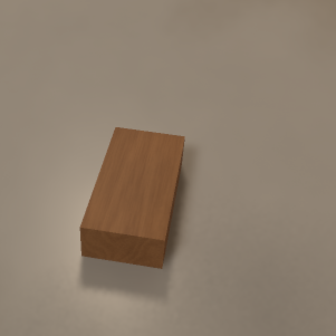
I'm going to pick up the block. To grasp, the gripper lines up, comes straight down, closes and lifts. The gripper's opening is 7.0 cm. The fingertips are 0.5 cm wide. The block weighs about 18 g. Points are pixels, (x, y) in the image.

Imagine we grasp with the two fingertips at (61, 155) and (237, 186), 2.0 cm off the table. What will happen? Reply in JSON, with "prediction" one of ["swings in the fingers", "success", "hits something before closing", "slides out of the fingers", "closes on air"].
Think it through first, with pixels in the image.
Way in: clear.
Between the pads: nothing. They close 0.4 cm short of it.
Answer: {"prediction": "closes on air"}
